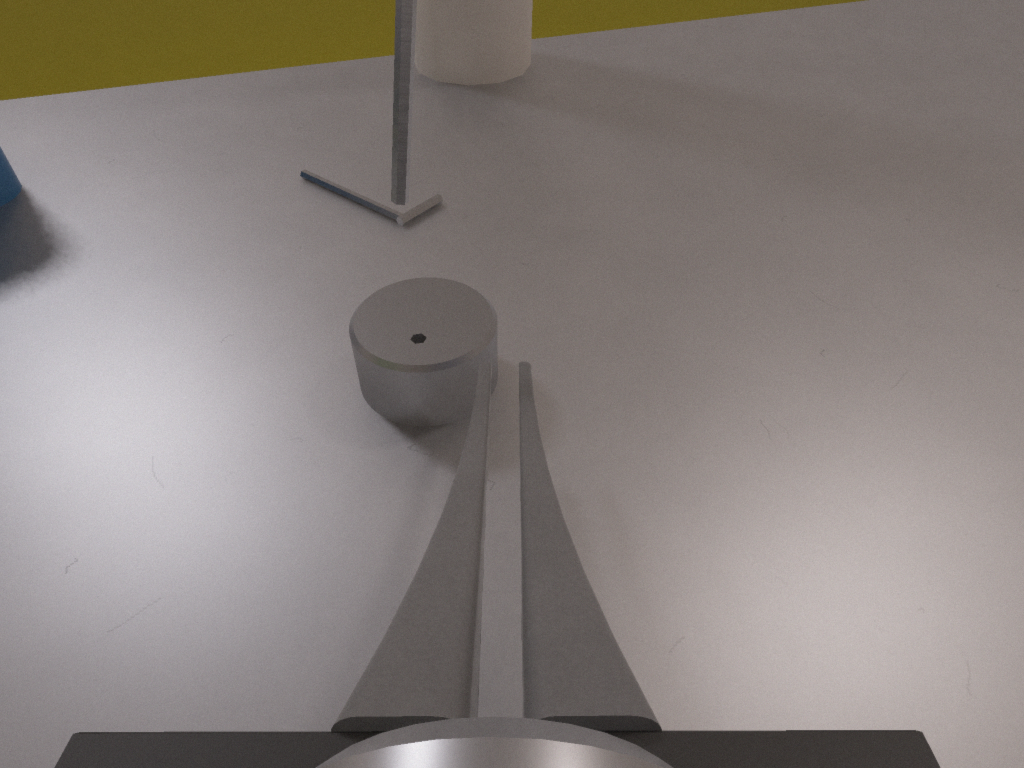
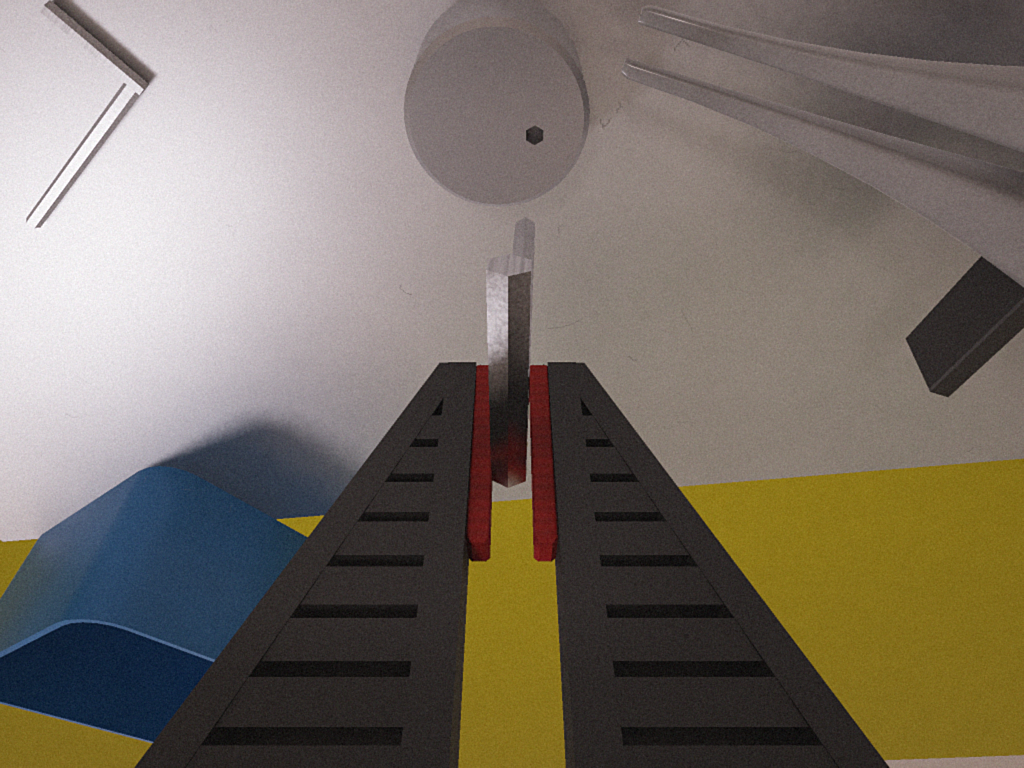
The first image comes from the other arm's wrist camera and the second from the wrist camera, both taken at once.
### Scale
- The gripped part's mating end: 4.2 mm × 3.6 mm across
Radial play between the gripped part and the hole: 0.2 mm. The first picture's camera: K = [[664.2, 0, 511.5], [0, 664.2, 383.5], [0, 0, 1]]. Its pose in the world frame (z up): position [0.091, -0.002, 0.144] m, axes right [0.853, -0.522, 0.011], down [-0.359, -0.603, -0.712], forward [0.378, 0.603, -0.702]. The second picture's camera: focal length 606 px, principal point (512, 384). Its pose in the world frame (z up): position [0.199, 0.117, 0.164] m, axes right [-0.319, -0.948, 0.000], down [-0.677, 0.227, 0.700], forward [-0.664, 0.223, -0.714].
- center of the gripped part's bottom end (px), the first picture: (399, 202)
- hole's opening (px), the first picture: (418, 338)
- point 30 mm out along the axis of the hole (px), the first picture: (407, 246)
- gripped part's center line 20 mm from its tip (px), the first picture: (402, 117)
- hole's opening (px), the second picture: (534, 135)
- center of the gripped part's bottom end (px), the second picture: (525, 227)
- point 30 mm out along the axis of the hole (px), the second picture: (538, 197)
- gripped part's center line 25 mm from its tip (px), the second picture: (520, 290)
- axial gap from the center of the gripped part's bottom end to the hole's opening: 40.5 mm
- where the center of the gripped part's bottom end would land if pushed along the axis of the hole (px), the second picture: (522, 137)
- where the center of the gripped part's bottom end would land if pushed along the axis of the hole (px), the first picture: (415, 332)

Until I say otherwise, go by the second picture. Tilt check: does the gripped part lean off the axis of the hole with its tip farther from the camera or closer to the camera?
farther

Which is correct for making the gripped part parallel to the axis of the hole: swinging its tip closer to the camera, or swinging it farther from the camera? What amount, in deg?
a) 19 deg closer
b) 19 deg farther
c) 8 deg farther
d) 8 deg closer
d

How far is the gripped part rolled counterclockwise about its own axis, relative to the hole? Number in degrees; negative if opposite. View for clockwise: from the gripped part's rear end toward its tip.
1

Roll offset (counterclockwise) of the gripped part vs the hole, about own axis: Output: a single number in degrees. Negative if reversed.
1

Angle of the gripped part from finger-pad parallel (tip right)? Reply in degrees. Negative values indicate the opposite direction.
3

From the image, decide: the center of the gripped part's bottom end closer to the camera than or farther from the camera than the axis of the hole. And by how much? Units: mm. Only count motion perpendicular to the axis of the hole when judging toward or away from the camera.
0.3 mm farther

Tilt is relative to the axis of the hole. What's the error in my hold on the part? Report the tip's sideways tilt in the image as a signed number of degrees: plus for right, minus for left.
2°

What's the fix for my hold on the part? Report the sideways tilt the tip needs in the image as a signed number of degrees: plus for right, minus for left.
-2°

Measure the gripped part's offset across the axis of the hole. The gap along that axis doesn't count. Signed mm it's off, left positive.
2.8 mm

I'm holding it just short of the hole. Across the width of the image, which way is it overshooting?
To the left.

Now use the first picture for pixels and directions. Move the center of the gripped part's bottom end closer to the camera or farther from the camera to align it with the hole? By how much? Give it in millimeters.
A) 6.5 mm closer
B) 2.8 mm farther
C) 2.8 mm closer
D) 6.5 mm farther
C
